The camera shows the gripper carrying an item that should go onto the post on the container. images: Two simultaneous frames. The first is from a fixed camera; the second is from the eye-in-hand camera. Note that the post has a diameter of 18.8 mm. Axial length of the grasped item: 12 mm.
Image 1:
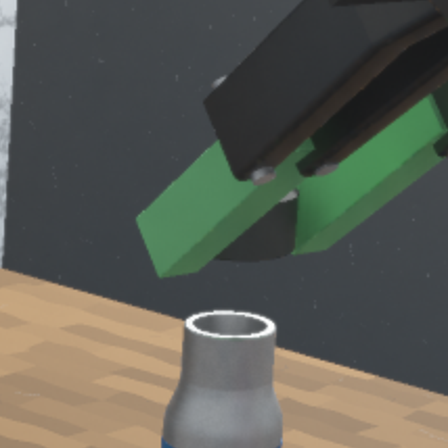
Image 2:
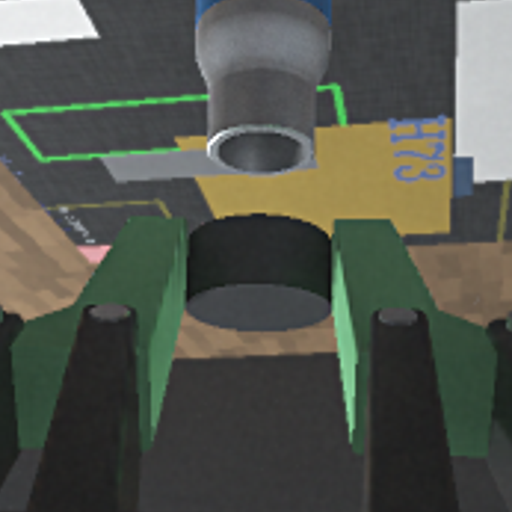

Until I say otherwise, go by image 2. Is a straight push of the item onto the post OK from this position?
Yes. It's lined up and straight, so slide it straight on.
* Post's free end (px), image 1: (230, 324)
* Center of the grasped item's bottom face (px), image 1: (235, 245)
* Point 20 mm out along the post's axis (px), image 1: (237, 230)
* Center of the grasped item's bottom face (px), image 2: (259, 242)
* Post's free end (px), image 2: (261, 153)
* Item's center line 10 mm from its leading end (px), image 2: (258, 298)
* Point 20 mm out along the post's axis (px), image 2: (259, 259)
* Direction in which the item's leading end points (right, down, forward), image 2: [0.02, -0.94, 0.34]
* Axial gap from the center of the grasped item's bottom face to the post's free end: 16.8 mm
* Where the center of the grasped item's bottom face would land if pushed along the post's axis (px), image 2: (261, 153)
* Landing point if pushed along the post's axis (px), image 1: (229, 324)
